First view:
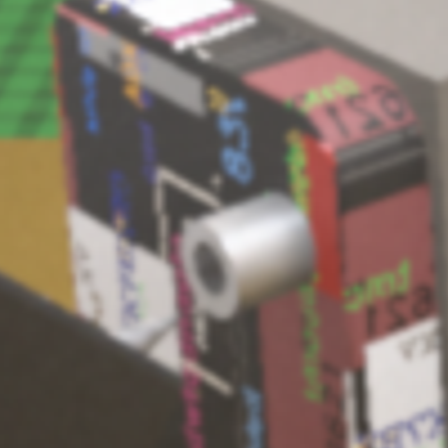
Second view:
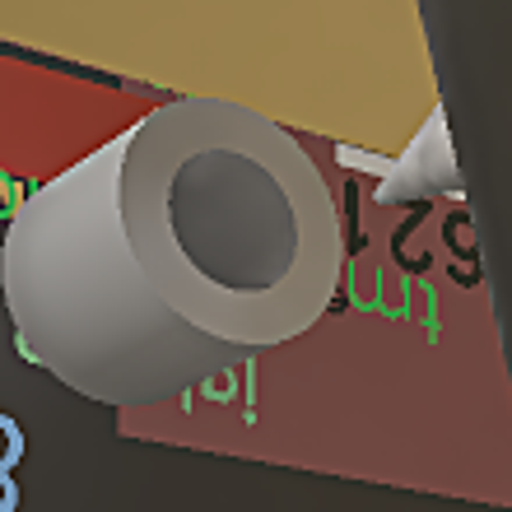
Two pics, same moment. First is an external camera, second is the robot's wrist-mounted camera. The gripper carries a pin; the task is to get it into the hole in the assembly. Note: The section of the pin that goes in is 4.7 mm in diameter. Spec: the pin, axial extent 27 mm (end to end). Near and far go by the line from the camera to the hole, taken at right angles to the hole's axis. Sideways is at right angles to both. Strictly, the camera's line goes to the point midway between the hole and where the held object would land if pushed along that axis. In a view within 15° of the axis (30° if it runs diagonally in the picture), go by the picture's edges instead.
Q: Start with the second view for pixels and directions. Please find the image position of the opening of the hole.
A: [234, 220]

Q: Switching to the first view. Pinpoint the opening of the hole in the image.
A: [209, 269]

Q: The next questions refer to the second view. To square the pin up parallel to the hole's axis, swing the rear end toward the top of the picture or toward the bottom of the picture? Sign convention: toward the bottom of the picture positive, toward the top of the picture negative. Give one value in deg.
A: 2

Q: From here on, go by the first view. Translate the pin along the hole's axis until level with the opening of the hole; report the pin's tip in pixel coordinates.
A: [214, 304]

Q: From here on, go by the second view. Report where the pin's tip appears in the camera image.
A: [381, 197]

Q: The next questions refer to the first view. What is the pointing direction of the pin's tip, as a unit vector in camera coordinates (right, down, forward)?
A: [0.71, -0.32, 0.62]

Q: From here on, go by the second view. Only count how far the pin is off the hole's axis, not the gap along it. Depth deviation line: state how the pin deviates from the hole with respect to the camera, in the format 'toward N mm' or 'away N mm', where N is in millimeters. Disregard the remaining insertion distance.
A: away 3.4 mm

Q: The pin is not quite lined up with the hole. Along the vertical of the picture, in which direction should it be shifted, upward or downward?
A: Upward

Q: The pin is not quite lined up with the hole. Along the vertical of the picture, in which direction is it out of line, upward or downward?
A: Downward

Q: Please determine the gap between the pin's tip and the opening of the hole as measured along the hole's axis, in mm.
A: 4.9

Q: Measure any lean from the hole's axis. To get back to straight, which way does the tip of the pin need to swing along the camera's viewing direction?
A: Away from the camera

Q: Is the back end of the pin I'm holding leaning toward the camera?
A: No.

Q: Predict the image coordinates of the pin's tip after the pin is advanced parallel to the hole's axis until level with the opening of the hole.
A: [315, 234]

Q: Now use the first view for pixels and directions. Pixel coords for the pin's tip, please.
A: [175, 319]

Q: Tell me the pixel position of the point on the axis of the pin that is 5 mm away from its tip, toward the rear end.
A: [139, 339]

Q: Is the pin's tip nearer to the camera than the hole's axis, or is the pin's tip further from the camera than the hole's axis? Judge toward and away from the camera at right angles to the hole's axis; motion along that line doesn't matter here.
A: Further

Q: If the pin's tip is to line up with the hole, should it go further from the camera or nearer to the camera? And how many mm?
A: 1.7 mm nearer
